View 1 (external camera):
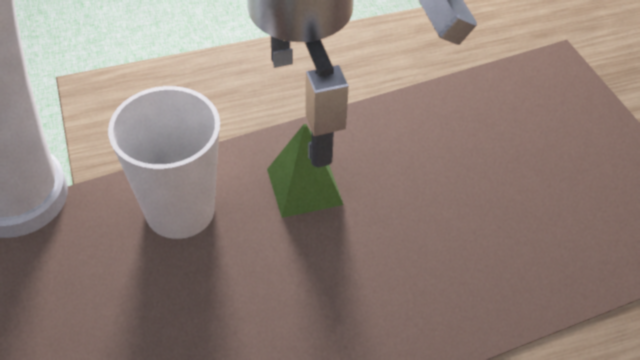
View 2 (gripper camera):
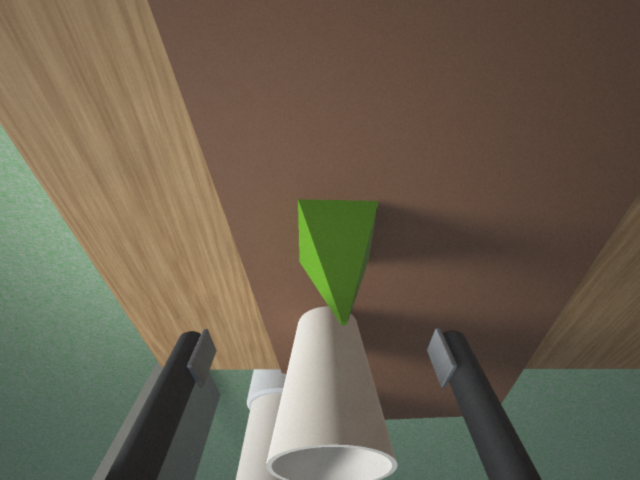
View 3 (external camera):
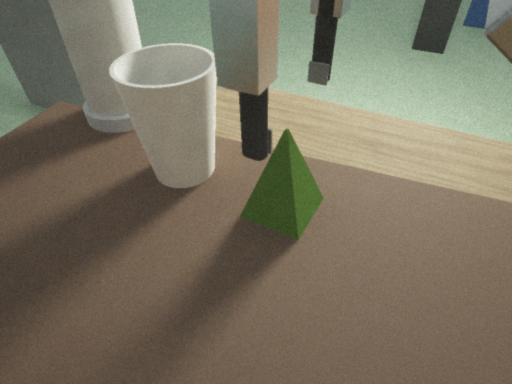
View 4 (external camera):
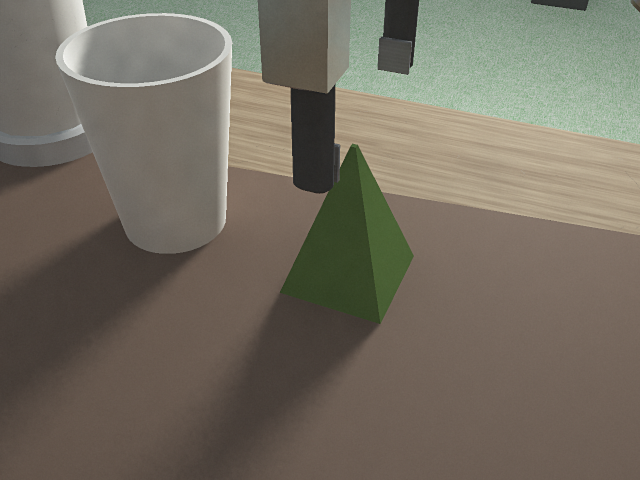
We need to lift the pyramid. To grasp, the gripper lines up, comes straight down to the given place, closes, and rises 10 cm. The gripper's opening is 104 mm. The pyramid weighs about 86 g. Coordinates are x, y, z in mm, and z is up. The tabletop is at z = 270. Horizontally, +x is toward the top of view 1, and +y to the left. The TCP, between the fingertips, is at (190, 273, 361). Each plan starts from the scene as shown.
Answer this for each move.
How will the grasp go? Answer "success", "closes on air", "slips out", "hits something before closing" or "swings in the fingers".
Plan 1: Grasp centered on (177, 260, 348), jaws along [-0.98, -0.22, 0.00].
success
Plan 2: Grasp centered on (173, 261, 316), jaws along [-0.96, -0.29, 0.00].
success
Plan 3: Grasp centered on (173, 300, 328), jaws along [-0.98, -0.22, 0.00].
closes on air
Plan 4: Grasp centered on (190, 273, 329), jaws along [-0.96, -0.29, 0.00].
success
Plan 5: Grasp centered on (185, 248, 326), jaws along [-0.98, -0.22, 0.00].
closes on air
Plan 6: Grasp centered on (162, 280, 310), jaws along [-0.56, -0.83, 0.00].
slips out
